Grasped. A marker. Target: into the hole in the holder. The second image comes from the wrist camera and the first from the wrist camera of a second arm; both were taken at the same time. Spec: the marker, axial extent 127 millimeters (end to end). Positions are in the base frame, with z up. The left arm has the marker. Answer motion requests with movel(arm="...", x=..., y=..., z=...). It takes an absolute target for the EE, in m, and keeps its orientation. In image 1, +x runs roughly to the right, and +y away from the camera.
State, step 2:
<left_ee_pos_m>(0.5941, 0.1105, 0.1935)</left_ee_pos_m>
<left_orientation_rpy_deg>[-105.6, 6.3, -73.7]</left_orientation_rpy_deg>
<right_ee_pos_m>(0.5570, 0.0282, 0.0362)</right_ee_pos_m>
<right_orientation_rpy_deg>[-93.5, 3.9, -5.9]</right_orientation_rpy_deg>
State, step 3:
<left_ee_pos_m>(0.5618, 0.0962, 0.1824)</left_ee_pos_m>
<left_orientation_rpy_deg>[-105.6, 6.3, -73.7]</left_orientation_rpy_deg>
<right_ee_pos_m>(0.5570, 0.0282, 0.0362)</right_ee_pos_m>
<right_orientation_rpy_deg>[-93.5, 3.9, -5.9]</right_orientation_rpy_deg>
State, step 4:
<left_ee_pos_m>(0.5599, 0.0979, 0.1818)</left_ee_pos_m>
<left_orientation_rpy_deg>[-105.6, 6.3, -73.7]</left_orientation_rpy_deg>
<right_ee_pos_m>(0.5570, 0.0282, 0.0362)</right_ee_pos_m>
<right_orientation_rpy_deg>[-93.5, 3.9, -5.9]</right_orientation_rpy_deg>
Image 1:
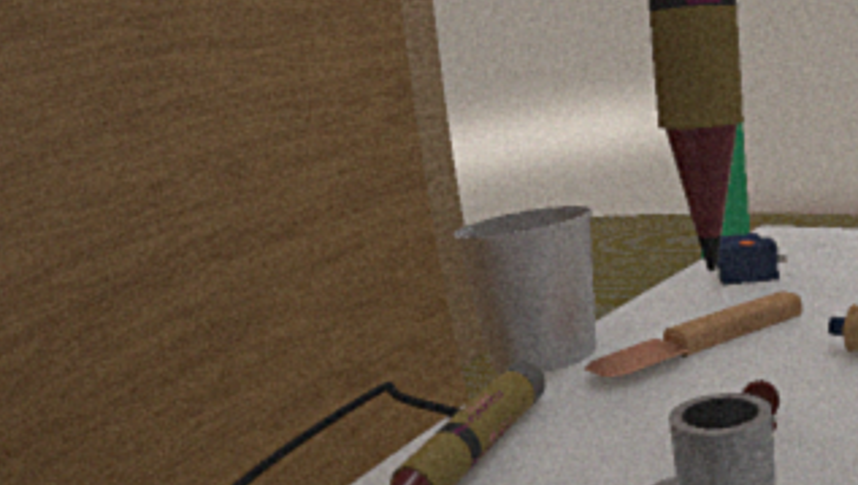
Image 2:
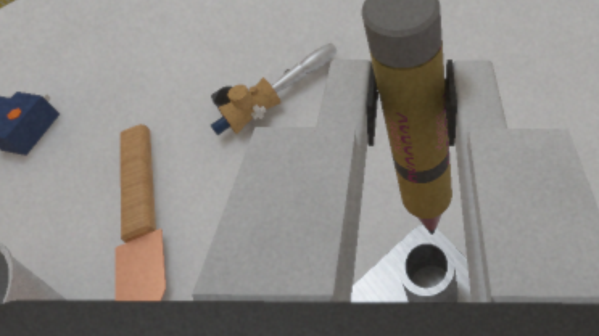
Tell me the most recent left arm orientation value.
[-105.6, 6.3, -73.7]
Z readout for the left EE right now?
0.1818 m
